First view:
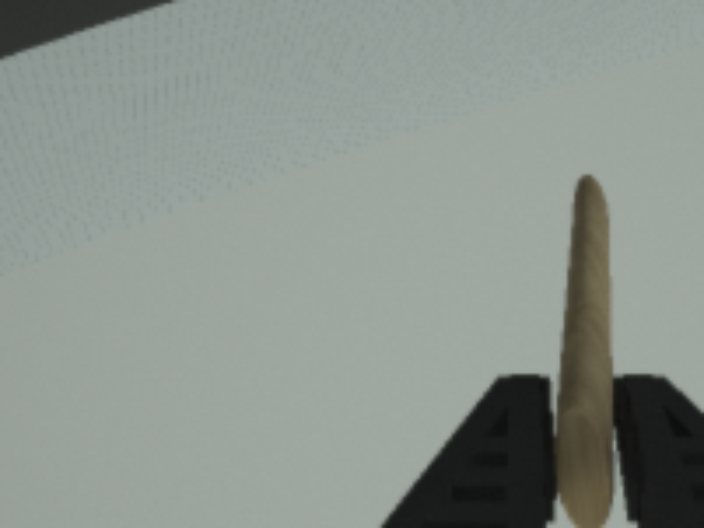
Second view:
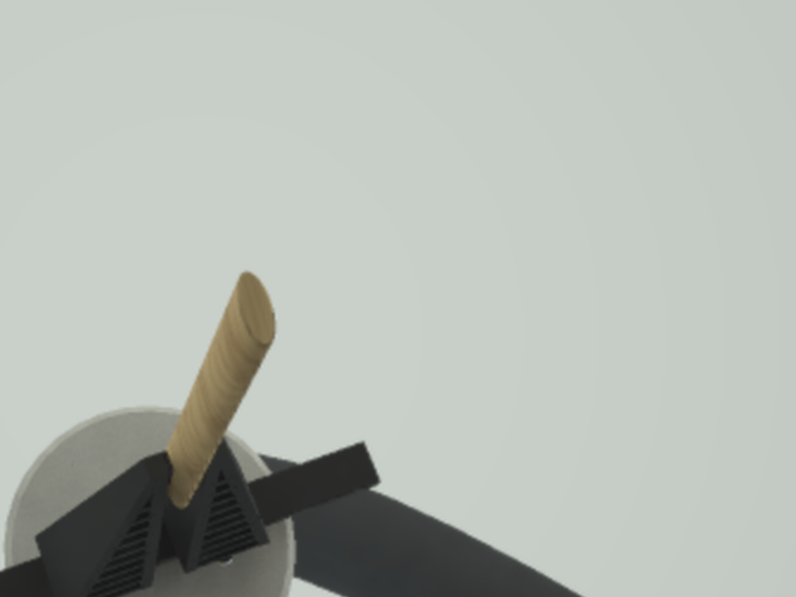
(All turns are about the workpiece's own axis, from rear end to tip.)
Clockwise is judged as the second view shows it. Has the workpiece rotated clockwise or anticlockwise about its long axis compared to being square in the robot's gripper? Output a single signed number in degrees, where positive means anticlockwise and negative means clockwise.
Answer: -8

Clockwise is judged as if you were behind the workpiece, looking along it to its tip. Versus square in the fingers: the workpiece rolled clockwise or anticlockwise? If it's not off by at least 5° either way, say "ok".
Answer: anticlockwise

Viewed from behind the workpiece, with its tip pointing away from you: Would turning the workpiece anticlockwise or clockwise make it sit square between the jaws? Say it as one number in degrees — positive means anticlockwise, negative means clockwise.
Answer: -8
